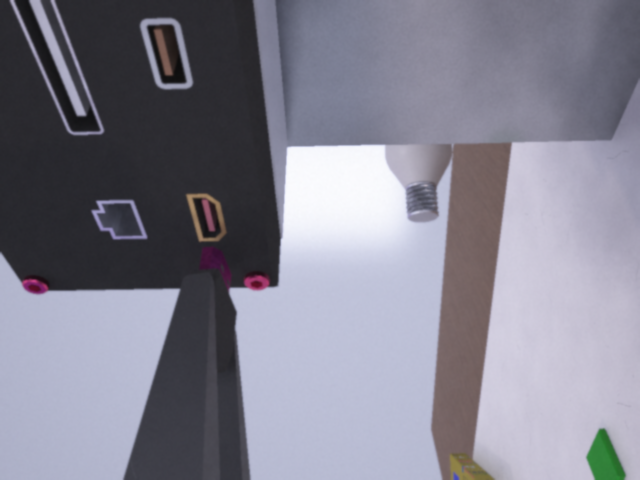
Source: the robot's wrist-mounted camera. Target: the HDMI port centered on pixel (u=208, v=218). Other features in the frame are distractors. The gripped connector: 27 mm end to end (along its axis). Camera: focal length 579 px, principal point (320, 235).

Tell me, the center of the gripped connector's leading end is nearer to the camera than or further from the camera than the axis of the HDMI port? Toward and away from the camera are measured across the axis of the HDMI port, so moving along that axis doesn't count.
Further
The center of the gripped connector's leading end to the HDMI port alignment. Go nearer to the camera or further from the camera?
Nearer
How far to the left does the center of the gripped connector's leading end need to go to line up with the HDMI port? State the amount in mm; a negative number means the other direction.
4.3
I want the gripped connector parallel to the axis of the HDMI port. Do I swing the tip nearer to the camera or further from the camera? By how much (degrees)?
0°
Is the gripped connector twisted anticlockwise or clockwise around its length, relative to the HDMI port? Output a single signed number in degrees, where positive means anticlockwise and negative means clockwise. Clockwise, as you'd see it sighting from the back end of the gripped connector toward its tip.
6
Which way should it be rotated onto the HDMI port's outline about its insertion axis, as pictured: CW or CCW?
CW
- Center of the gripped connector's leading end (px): (218, 263)
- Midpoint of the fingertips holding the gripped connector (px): (211, 302)
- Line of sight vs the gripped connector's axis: 52°
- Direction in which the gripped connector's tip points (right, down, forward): [0.00, -0.75, 0.66]
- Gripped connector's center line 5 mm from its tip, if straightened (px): (216, 278)
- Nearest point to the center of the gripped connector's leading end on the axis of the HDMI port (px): (206, 229)
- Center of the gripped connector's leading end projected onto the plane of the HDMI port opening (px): (220, 252)
